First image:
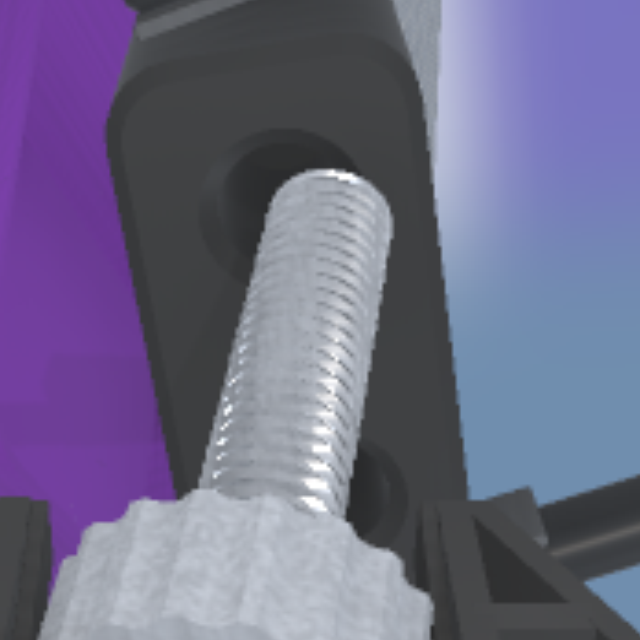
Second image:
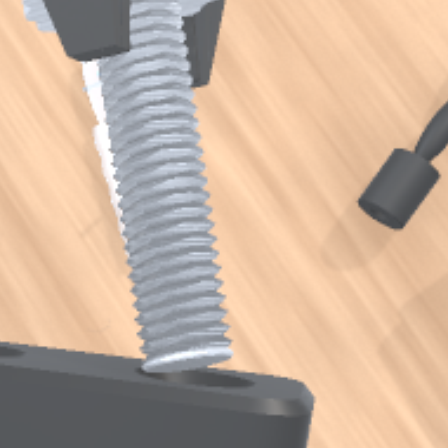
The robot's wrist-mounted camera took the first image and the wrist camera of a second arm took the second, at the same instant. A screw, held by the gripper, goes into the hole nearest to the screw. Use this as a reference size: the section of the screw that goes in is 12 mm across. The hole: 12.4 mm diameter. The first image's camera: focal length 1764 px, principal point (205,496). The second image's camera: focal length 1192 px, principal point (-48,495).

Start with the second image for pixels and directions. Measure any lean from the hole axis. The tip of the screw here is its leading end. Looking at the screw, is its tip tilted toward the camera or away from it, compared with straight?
toward
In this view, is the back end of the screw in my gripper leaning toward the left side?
Yes
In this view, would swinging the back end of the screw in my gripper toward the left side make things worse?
Yes
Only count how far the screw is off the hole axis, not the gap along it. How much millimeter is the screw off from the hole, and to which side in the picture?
1.0 mm to the left
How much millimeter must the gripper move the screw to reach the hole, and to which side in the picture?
1.0 mm to the right
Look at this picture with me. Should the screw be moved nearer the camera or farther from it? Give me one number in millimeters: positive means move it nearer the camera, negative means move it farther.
-4.2 mm
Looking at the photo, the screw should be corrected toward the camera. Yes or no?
No
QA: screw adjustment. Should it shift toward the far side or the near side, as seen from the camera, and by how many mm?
Far side, 4.2 mm
